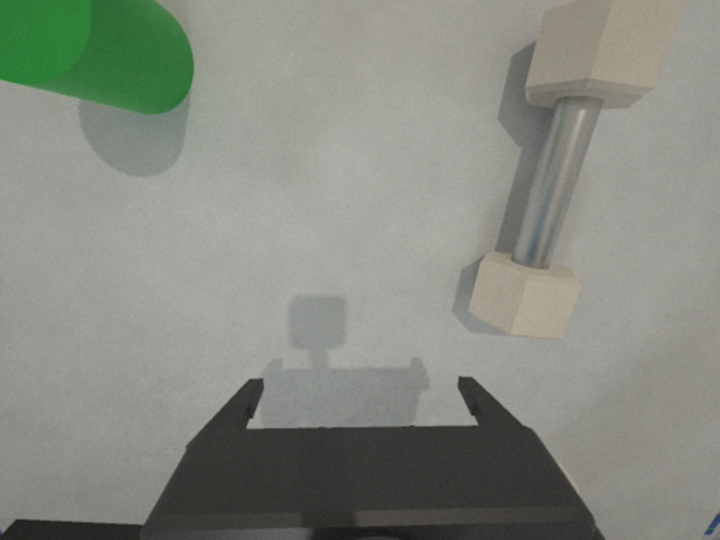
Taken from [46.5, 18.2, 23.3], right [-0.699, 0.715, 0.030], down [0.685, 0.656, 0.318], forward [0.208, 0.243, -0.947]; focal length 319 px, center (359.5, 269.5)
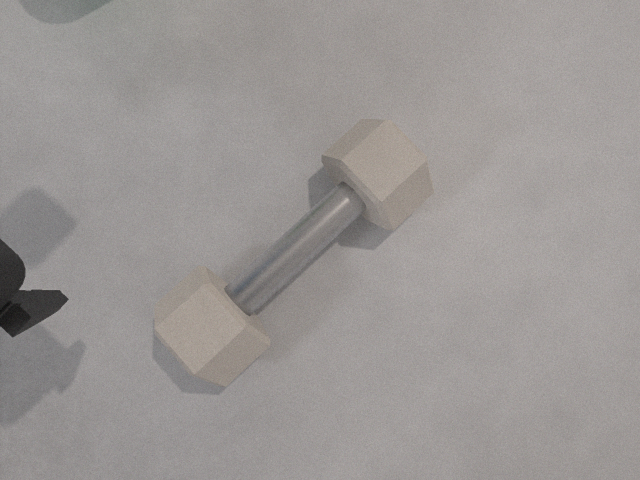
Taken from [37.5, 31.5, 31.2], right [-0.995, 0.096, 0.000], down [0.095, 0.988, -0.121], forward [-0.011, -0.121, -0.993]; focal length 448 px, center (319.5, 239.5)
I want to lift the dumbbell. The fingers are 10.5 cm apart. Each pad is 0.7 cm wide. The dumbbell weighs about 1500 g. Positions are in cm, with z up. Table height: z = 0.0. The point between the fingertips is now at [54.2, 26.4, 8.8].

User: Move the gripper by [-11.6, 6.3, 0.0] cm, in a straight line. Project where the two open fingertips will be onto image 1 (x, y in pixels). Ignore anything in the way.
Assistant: [506, 314] and [705, 313]

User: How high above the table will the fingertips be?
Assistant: 8.8 cm

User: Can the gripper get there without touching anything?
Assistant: Yes
